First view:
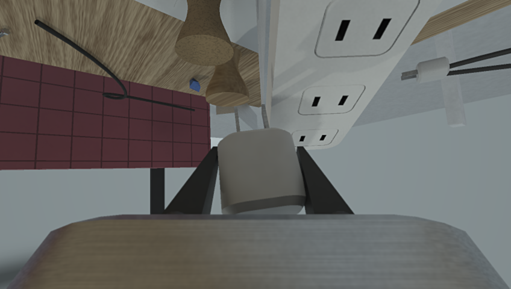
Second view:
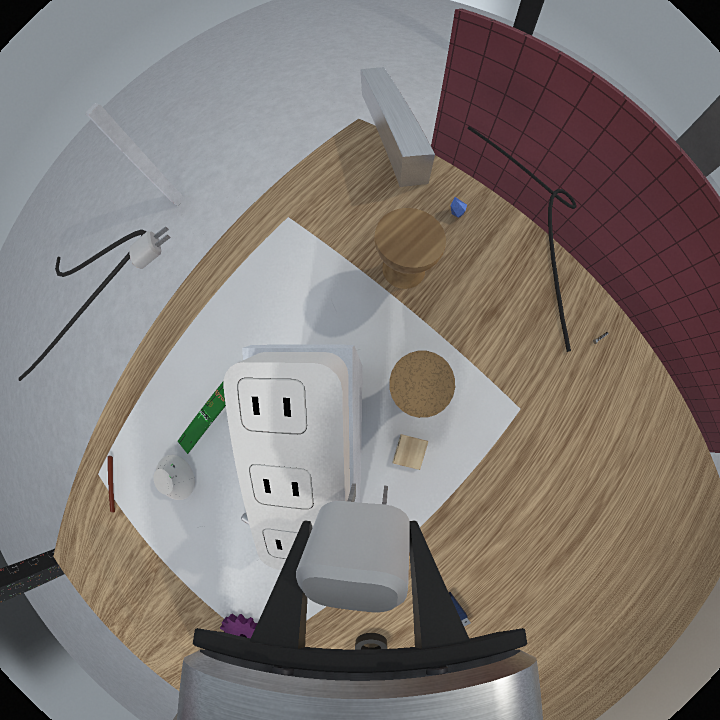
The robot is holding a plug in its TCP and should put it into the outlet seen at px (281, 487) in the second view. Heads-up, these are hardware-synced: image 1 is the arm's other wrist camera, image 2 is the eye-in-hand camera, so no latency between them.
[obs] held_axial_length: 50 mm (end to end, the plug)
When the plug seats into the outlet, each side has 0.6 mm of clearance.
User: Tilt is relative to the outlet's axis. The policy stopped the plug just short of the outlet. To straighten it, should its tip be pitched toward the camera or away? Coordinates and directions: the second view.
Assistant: Its tip should be pitched away from the camera.
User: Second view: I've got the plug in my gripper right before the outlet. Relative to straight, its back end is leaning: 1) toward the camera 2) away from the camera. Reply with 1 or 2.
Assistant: 2
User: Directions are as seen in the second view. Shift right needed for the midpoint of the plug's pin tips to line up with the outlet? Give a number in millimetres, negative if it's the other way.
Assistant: -35.5
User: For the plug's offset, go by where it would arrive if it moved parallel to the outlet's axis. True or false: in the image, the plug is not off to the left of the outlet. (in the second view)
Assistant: True
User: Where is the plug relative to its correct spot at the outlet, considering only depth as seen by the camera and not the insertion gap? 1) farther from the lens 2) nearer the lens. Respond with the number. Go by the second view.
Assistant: 2
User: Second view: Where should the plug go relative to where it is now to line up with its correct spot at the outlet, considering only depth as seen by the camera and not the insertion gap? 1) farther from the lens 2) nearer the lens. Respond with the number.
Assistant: 1
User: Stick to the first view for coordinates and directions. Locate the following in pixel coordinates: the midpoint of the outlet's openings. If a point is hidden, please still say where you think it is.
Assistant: (329, 101)
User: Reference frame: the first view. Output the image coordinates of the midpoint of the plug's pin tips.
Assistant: (249, 109)
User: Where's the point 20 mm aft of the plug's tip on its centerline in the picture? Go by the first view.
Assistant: (255, 145)
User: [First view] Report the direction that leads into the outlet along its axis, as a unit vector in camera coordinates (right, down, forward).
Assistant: [-0.05, -0.90, 0.42]
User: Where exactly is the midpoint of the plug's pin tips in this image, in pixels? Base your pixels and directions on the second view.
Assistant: (370, 490)
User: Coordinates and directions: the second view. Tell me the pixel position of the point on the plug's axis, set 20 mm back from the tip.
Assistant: (363, 525)
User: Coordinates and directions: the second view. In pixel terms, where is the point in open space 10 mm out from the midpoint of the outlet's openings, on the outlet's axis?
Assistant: (274, 501)
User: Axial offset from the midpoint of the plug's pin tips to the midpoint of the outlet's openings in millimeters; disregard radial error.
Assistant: 0.9 mm
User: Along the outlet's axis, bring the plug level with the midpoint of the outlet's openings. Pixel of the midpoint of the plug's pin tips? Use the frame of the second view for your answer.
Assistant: (370, 488)
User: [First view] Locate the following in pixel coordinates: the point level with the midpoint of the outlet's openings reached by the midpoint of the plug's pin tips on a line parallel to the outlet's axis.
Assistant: (249, 107)
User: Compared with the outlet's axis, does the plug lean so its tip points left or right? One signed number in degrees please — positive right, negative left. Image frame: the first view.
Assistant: -6
